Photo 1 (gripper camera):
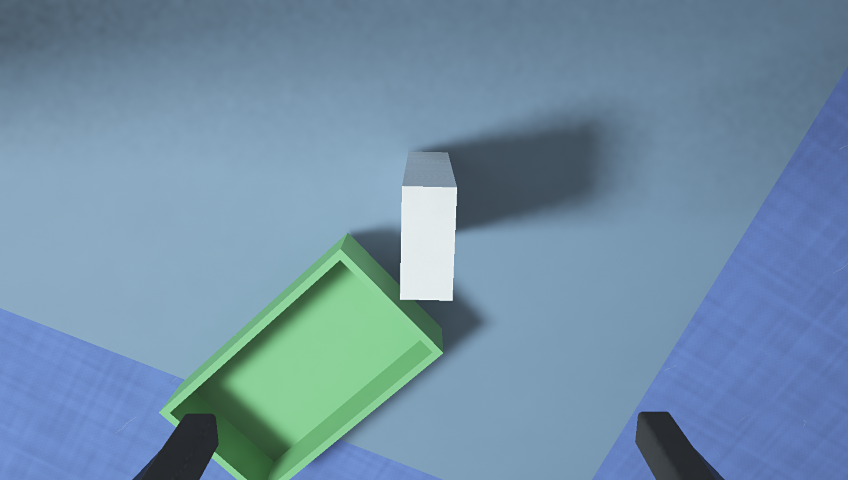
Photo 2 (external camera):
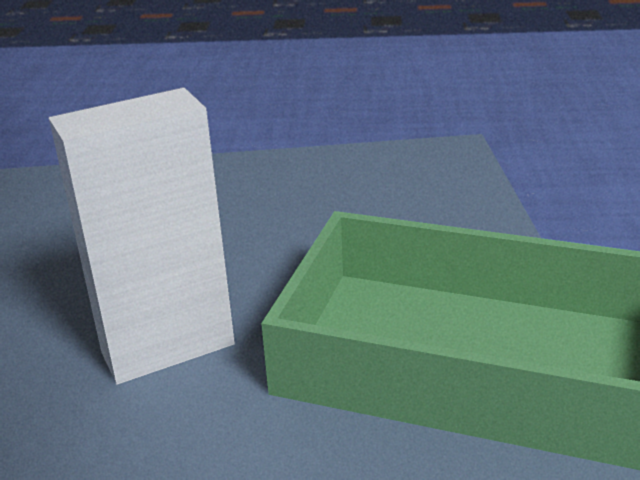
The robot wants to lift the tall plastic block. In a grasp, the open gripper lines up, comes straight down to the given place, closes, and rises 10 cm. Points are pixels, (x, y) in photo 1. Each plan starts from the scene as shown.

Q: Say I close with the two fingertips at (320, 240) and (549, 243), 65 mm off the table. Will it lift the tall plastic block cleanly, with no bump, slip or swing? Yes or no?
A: Yes

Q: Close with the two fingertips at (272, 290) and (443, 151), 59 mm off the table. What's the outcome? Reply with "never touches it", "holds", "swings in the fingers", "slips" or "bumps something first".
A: slips

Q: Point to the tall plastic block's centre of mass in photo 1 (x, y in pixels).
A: (427, 215)

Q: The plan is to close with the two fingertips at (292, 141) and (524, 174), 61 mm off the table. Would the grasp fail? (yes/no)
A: yes

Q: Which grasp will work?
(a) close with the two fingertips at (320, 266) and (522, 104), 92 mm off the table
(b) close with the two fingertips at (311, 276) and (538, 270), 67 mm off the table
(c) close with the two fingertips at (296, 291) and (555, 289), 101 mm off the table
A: (b)

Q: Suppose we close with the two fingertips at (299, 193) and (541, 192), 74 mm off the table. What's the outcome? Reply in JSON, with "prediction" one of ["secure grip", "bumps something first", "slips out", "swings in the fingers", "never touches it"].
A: {"prediction": "secure grip"}

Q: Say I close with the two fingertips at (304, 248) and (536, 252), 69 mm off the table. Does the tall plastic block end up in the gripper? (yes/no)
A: yes

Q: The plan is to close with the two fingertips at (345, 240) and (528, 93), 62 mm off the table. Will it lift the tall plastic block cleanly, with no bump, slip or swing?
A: No

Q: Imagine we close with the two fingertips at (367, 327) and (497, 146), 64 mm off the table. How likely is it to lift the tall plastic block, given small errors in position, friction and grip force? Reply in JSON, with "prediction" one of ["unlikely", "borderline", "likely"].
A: {"prediction": "borderline"}
